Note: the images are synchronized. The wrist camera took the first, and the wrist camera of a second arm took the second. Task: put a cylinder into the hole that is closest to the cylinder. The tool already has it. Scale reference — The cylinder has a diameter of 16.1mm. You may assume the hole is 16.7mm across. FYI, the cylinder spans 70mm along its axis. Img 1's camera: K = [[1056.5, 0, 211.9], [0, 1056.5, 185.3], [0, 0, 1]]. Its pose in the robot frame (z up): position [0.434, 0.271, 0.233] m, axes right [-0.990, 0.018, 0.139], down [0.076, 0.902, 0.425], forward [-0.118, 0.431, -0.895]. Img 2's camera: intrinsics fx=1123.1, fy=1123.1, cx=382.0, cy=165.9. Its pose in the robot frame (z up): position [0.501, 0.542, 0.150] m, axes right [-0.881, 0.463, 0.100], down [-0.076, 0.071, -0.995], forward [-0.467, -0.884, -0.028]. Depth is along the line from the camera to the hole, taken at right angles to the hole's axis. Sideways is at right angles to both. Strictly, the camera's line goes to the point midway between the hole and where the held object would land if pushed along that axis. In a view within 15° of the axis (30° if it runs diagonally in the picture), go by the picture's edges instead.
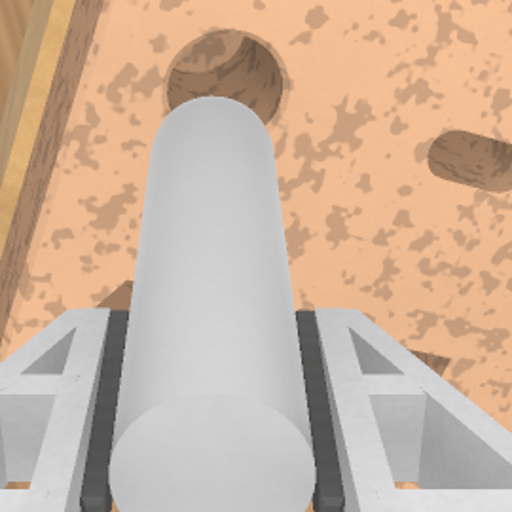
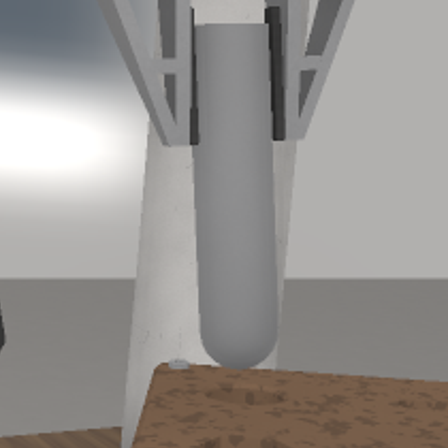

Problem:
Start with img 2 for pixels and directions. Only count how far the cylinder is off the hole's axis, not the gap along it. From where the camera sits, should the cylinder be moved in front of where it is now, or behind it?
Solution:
behind
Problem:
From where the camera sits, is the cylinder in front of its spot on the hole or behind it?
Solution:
in front
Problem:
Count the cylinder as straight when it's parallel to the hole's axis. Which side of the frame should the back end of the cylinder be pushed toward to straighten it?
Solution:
Right
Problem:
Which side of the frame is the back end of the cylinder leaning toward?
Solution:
Left
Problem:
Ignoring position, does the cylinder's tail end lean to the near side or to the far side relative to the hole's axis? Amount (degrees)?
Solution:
Near side, 2.7°
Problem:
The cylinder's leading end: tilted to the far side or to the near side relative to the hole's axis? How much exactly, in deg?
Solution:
Far side, 2.7°
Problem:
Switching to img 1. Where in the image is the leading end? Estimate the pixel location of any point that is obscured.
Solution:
[212, 134]
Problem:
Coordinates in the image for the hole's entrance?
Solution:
[226, 92]
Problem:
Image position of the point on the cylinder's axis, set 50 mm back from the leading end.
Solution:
[212, 335]
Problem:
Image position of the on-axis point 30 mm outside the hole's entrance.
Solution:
[265, 181]
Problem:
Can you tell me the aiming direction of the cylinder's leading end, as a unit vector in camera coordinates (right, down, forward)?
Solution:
[0.00, -0.43, 0.90]
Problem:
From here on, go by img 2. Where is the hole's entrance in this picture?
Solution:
[245, 393]
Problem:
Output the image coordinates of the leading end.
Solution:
[240, 367]
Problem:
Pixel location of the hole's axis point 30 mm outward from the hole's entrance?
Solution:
[259, 251]
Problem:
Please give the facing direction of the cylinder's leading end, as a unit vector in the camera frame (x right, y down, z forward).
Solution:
[0.03, 1.00, 0.09]
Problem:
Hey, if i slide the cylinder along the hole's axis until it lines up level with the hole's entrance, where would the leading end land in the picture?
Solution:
[237, 398]
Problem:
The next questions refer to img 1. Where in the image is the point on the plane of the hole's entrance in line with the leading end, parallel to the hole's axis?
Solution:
[206, 117]
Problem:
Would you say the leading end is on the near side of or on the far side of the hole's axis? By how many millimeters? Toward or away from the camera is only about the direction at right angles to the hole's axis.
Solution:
Far side, 2 mm
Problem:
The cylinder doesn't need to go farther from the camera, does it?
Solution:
No, it doesn't.
